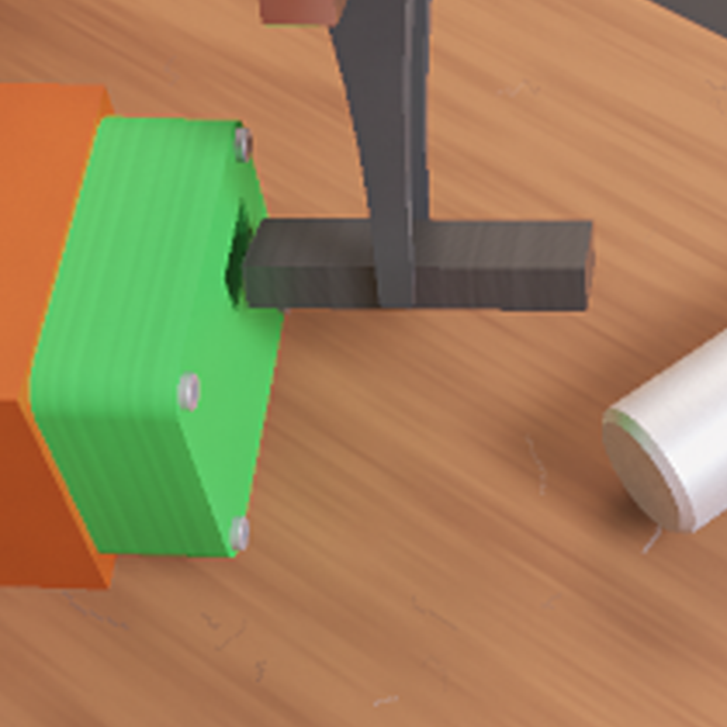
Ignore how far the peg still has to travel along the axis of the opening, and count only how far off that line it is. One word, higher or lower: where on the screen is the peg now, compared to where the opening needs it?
lower
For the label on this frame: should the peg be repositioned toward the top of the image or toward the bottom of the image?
Top
